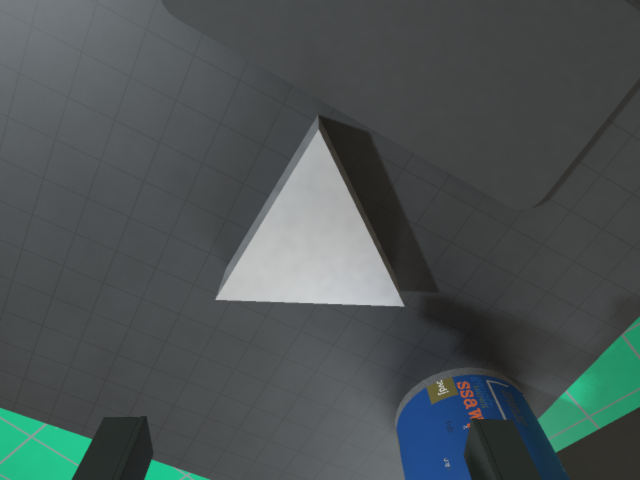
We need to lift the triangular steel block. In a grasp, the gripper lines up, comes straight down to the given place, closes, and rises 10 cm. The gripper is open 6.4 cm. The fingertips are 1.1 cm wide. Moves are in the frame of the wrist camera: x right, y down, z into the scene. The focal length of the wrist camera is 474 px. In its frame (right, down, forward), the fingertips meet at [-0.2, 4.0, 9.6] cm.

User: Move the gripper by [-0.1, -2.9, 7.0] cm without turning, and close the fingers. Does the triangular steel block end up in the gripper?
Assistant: No.
